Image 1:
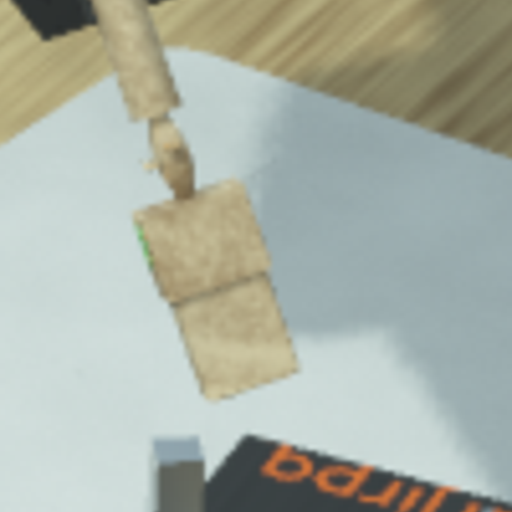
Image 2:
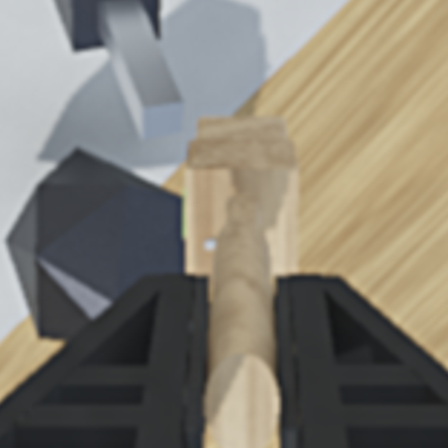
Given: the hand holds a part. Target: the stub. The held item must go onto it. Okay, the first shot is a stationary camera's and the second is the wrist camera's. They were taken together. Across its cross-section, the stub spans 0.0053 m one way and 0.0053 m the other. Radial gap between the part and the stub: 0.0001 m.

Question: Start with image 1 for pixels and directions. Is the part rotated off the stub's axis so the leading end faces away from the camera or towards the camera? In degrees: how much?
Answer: Towards, 22.9°
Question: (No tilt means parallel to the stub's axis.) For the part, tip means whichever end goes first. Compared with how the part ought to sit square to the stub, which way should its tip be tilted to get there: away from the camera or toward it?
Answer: Away from the camera
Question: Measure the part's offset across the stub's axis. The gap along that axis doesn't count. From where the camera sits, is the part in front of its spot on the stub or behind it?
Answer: behind
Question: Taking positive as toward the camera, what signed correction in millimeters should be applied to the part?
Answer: +1.3 mm
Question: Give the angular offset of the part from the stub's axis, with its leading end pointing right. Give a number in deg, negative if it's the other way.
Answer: +23.0
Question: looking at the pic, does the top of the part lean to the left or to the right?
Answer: left
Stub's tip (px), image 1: (177, 449)
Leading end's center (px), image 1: (251, 383)
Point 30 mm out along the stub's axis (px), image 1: (192, 210)
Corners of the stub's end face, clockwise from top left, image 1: (150, 437), (197, 436), (205, 461), (157, 462)
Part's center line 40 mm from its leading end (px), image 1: (130, 36)
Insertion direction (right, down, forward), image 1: [-0.11, 0.83, 0.55]
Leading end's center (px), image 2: (241, 157)
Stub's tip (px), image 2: (162, 120)
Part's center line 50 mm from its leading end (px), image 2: (241, 348)
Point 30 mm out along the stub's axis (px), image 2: (237, 302)
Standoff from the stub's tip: 8.3 mm
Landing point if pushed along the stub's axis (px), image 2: (220, 112)
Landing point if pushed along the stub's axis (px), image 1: (246, 448)
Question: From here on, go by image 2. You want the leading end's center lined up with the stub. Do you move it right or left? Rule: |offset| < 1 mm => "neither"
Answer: Left
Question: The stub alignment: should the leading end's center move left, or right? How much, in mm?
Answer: Left, 7.1 mm
